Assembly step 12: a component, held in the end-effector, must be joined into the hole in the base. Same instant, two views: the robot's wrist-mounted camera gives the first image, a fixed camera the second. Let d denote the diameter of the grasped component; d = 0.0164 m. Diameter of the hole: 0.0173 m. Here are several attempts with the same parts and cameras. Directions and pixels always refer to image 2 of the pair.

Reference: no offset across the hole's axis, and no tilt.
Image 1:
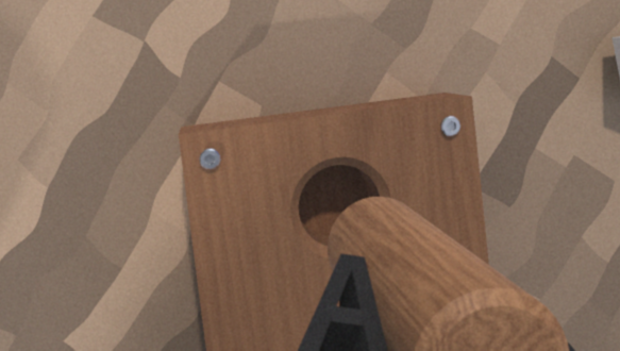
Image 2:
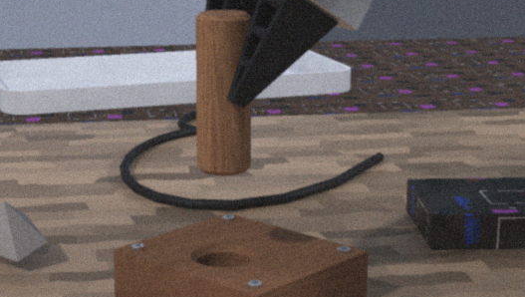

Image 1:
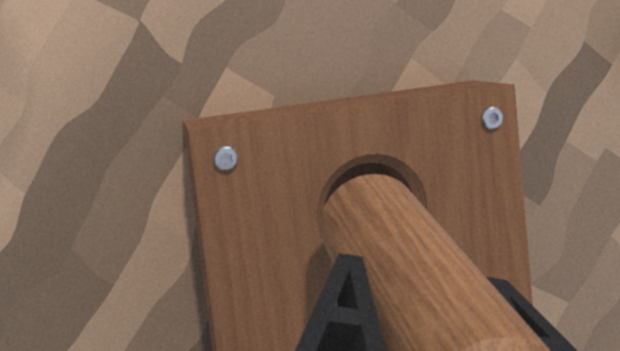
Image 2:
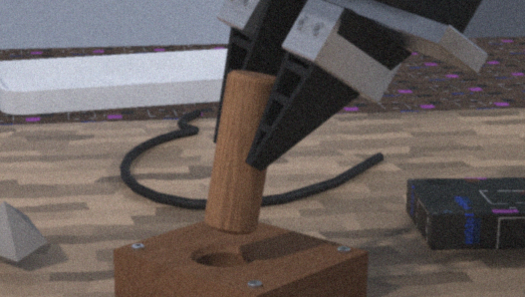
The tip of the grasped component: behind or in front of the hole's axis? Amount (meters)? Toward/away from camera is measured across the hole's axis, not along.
0.0045 m in front
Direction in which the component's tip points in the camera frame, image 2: [-0.16, 0.96, 0.23]
